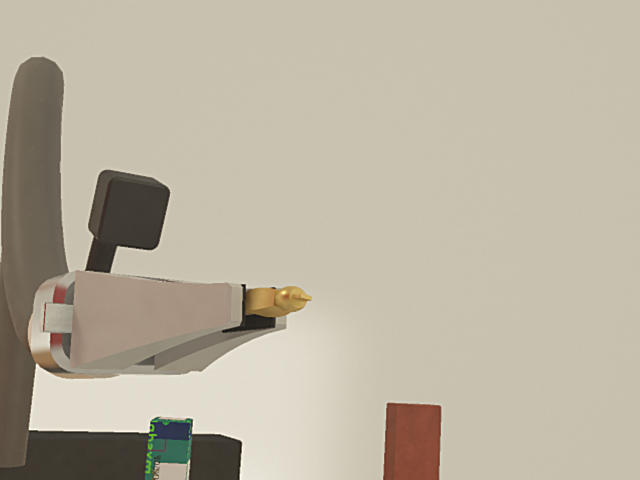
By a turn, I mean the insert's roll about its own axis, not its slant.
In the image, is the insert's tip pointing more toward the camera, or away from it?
Toward
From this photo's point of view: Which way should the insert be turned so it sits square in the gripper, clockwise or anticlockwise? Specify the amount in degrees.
9° anticlockwise
